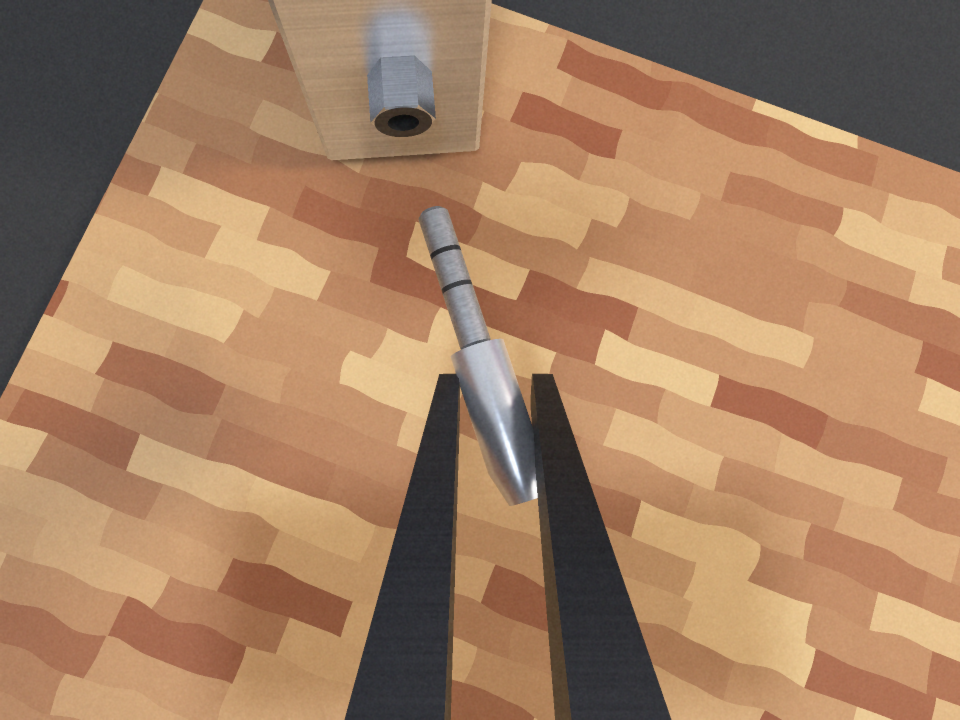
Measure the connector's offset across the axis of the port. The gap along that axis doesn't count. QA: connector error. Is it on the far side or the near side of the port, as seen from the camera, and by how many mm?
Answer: Near side, 5.4 mm

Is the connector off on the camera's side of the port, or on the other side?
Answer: the camera's side

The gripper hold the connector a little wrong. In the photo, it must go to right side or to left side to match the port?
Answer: Left side

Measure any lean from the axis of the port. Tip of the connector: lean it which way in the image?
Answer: Right
